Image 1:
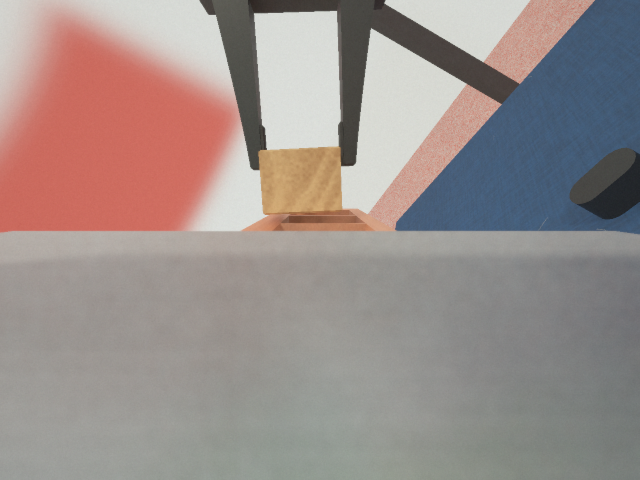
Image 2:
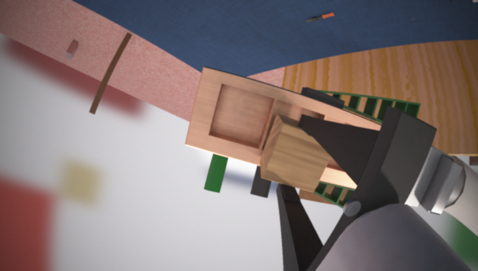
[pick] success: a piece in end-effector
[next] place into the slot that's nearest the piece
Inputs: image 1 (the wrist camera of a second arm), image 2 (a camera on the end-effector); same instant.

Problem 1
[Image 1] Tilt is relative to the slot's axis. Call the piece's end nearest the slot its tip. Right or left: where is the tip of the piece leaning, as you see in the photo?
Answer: right

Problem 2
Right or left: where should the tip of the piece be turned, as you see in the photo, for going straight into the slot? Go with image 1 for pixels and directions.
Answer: left

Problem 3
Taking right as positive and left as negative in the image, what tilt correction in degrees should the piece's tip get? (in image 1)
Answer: -2.6°

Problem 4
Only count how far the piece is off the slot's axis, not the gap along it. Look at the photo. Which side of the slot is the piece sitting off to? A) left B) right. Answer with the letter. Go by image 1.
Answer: A
